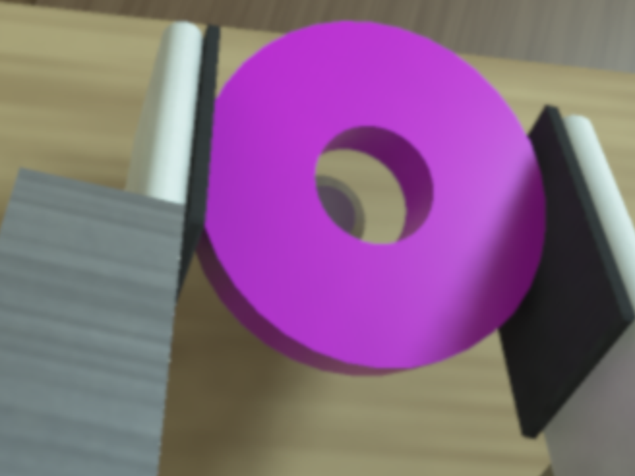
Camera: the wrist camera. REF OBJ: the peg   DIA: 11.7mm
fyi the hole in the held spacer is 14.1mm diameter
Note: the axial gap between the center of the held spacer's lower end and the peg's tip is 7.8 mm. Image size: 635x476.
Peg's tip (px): (327, 214)
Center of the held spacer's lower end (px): (350, 204)
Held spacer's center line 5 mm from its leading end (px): (363, 192)
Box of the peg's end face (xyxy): [298, 185, 355, 243]
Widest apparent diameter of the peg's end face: 60 px
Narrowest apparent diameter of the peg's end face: 54 px
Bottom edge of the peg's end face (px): (328, 243)
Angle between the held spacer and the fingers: 61 degrees
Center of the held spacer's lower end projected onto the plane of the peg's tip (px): (331, 218)
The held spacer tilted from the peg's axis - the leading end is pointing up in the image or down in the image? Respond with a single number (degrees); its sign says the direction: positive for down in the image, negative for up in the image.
2
